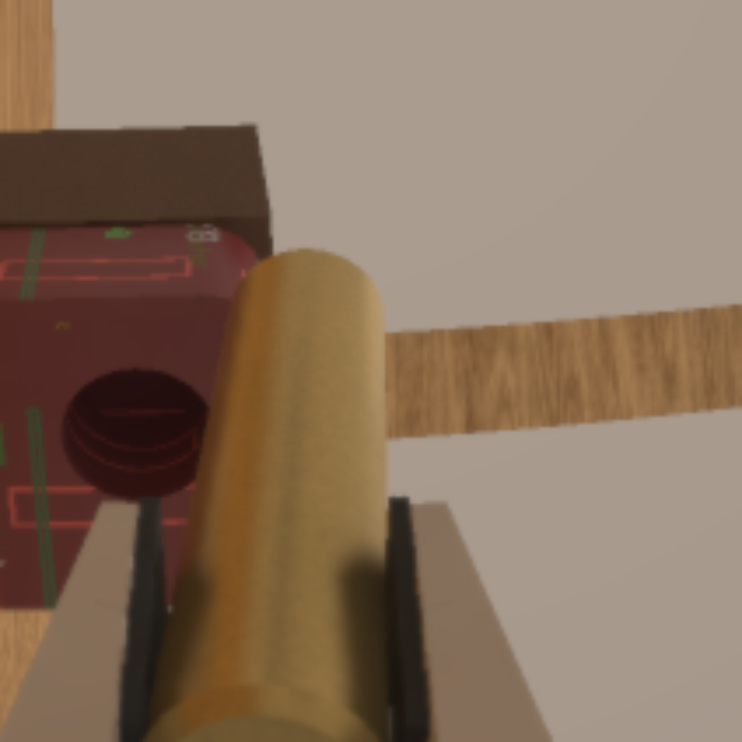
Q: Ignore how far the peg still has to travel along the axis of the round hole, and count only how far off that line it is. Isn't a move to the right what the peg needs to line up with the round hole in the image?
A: No
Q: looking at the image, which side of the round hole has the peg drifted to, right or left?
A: right
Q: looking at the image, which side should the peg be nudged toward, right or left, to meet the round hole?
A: left
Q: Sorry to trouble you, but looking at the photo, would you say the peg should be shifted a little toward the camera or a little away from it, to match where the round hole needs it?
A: away
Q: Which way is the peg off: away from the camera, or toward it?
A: toward
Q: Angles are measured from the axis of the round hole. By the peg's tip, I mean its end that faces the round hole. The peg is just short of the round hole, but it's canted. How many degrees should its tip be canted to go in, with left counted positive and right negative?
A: +7°
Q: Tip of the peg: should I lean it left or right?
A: Left.
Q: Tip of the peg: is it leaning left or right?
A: Right.
